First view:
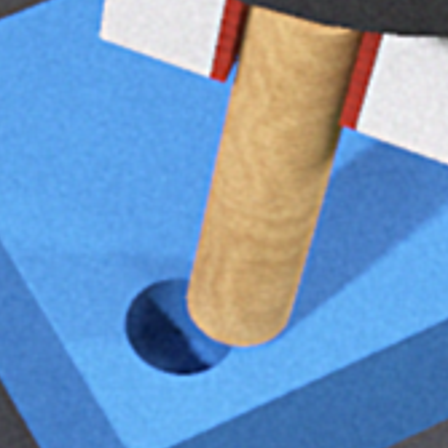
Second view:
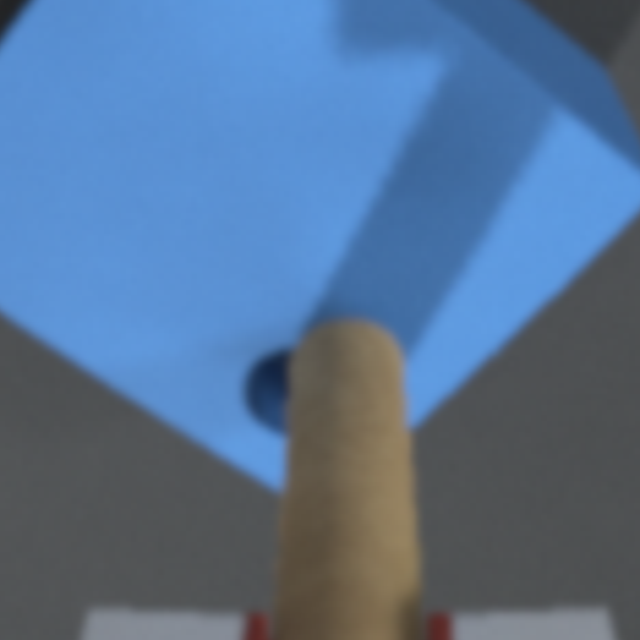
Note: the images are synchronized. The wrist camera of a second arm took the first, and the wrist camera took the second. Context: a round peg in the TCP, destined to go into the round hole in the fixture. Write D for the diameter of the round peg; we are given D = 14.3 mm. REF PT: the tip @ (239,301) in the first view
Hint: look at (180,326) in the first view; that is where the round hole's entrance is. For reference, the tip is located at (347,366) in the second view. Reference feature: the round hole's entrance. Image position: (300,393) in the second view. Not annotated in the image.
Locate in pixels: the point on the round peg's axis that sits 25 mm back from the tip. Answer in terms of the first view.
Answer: (264,199)
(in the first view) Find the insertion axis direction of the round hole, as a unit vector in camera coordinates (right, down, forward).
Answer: [-0.02, 0.53, 0.85]
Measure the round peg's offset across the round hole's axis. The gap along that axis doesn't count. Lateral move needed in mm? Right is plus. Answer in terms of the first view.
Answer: -7.1 mm
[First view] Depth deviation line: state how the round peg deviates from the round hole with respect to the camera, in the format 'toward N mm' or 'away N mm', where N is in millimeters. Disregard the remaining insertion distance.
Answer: away 4.6 mm
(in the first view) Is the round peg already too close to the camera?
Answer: No
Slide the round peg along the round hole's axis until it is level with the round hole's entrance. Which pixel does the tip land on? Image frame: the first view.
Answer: (237,308)
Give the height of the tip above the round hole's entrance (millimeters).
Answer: 1.9
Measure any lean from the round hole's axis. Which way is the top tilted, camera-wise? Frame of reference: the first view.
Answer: Away from the camera.
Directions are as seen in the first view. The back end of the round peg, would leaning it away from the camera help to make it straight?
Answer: No
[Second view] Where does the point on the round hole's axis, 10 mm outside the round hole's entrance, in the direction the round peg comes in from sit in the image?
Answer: (297,441)
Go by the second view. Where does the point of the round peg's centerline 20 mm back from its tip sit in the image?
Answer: (347,461)
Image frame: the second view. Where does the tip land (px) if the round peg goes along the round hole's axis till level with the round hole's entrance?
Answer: (347,357)
